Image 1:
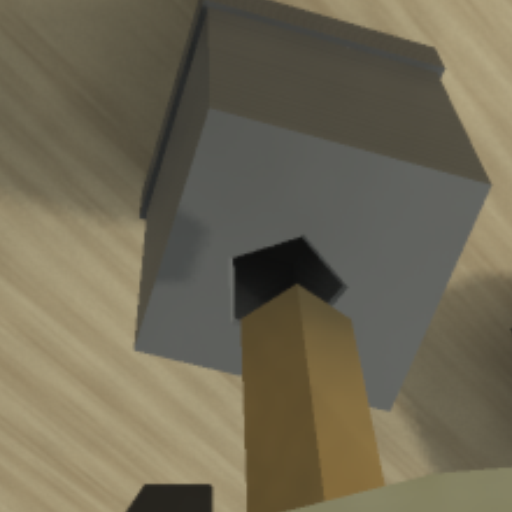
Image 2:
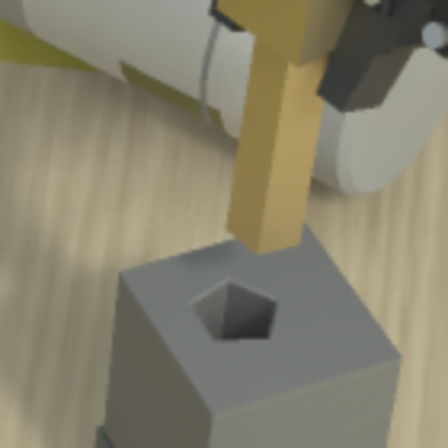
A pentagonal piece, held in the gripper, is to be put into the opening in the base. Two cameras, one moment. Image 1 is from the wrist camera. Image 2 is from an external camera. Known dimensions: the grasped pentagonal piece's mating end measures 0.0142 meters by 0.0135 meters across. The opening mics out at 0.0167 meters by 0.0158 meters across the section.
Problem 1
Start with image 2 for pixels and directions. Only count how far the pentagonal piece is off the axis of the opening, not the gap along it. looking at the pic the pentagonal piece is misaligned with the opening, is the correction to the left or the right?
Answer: to the left

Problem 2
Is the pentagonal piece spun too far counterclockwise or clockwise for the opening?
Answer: Counterclockwise

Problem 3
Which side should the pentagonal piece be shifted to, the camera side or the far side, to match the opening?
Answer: The camera side, 3 mm.

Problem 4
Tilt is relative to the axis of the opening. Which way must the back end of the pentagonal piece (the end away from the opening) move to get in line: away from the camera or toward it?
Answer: Toward it
